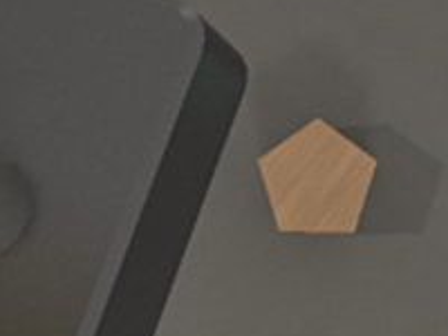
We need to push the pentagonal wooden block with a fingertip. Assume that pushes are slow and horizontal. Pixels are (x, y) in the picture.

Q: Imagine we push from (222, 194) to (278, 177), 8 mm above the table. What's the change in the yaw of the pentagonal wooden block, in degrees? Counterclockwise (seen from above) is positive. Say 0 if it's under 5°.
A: -14
